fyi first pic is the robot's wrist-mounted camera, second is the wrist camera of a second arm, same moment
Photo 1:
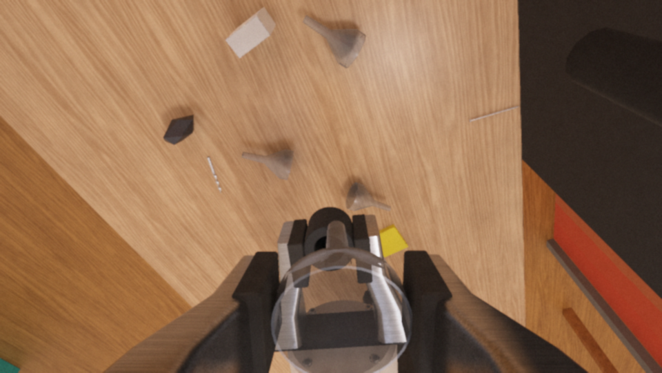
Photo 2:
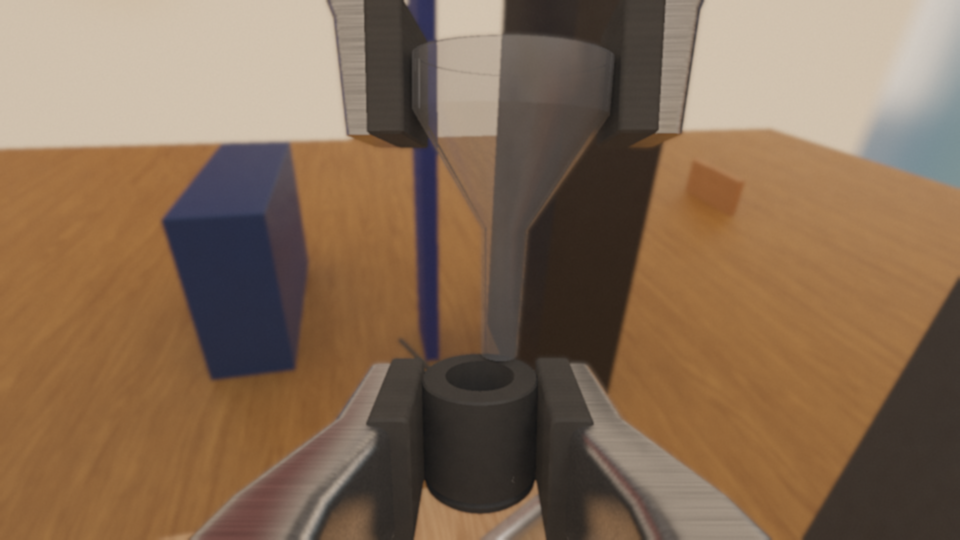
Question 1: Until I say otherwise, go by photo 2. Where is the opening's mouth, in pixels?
(480, 375)
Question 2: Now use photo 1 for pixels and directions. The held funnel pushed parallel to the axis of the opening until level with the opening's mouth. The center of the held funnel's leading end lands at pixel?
(336, 228)
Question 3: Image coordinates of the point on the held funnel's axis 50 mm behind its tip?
(340, 300)
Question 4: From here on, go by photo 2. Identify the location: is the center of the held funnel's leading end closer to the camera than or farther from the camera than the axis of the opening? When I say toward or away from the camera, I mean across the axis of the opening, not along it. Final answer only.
farther
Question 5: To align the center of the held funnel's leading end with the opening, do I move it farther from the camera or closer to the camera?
closer
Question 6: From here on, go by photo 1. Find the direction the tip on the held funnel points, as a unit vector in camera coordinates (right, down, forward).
[-0.01, -0.32, 0.95]
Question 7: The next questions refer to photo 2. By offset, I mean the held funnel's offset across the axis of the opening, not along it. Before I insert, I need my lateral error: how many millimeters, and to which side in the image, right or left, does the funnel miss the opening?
4 mm, right
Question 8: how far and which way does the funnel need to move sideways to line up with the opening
4 mm left
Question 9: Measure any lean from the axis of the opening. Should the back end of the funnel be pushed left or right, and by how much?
Left, 1.9°
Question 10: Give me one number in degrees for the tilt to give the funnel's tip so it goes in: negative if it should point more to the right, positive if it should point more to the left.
-1.9°
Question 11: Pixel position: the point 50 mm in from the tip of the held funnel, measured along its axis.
(509, 122)
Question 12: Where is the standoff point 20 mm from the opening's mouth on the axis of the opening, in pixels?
(480, 279)
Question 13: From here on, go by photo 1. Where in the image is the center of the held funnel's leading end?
(336, 228)
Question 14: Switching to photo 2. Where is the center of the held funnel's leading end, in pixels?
(499, 354)
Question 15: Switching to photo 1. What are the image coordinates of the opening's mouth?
(329, 249)
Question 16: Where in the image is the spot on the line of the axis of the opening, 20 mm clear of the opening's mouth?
(327, 274)
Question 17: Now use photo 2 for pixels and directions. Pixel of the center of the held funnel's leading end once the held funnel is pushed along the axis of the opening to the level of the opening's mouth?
(499, 355)
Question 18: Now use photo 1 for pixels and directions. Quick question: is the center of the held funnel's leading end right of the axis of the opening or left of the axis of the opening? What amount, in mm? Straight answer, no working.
right, 3 mm
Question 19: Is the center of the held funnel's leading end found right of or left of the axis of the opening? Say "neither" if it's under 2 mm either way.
right
